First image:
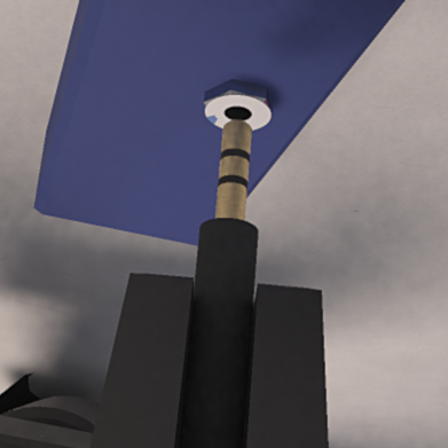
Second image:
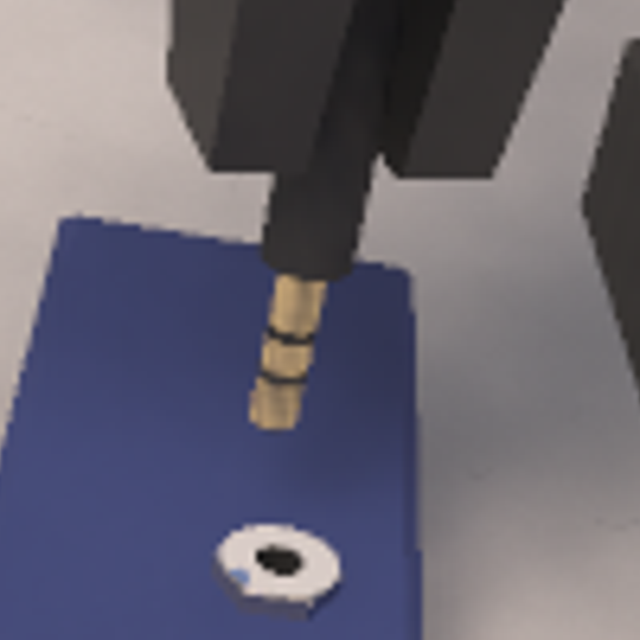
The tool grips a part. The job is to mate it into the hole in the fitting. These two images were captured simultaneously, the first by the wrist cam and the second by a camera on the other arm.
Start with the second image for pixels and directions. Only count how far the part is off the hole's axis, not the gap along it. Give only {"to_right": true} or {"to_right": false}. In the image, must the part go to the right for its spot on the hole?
{"to_right": true}

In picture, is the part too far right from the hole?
No

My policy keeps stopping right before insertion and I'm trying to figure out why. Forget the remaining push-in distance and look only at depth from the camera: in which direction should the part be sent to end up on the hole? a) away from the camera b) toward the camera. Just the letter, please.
b

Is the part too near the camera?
No

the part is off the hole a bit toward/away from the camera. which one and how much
away, 8 mm
